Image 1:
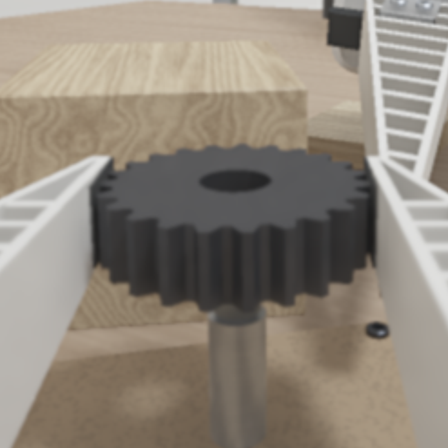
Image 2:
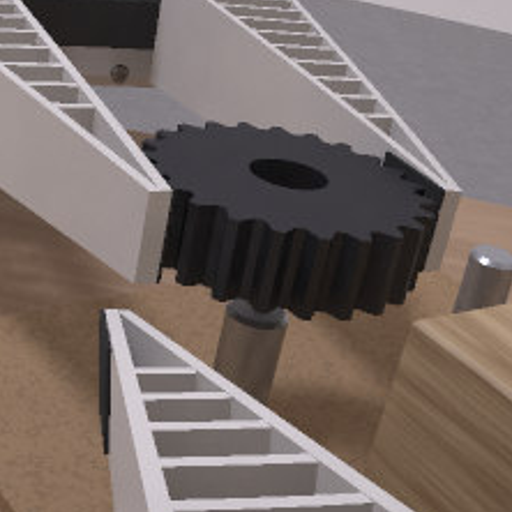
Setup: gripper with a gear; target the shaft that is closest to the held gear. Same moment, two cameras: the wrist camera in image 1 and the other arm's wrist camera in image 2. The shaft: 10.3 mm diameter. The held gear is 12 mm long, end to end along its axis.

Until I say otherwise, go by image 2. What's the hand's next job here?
It's lined up and straight, so slide it straight on.
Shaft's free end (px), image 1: [236, 307]
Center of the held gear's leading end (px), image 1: [236, 248]
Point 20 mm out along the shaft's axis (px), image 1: [235, 198]
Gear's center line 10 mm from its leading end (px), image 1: [235, 192]
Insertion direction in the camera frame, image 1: [0.00, 0.98, 0.19]
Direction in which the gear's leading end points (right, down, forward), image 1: [0.00, 0.98, 0.19]
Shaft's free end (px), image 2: [258, 308]
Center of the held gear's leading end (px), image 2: [272, 246]
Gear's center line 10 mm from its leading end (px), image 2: [285, 187]
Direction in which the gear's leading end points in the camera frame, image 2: [-0.12, 0.91, 0.40]
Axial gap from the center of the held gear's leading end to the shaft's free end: 11.0 mm
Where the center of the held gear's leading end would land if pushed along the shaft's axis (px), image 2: [258, 308]
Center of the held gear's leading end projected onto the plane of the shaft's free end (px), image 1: [236, 307]
